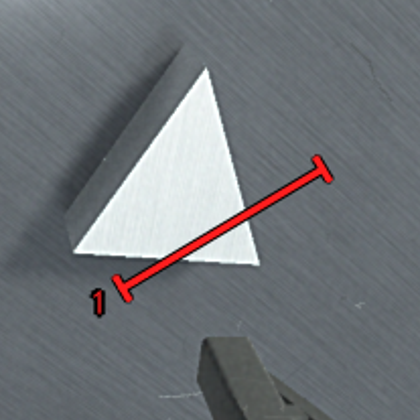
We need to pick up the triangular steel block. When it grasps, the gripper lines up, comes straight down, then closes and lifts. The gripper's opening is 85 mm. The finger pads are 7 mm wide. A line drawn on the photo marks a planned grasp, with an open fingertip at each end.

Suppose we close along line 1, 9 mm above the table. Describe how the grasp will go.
It slips out of the fingers as they lift.
